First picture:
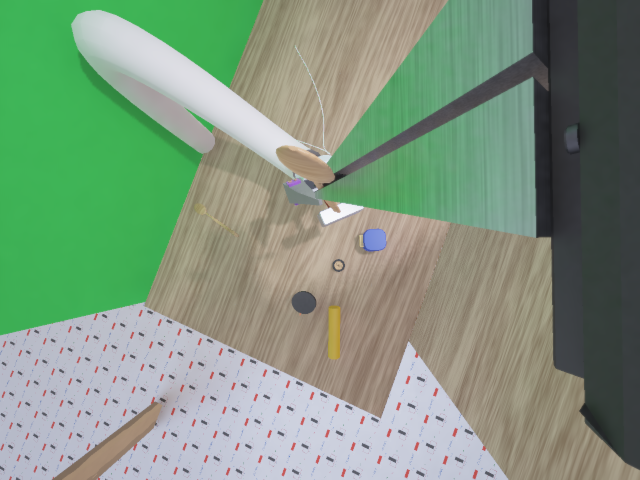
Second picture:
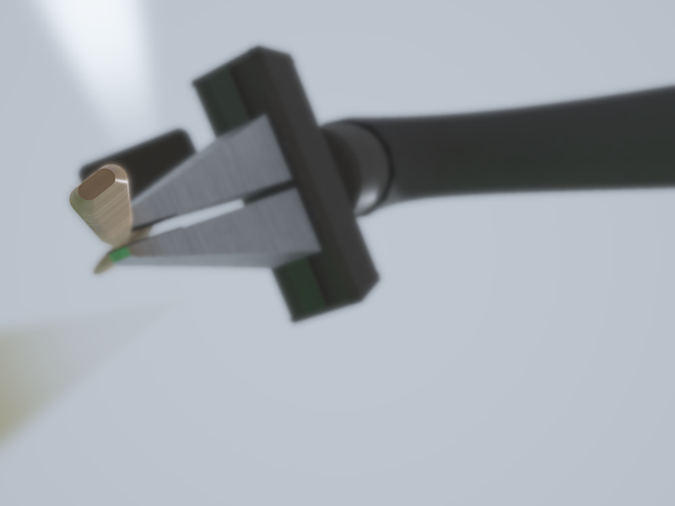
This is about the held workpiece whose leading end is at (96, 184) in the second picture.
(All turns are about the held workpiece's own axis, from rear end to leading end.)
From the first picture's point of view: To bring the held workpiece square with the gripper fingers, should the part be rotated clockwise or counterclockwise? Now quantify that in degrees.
19° counterclockwise
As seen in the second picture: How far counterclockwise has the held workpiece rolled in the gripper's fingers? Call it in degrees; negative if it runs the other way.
+19
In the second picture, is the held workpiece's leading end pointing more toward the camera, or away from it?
toward
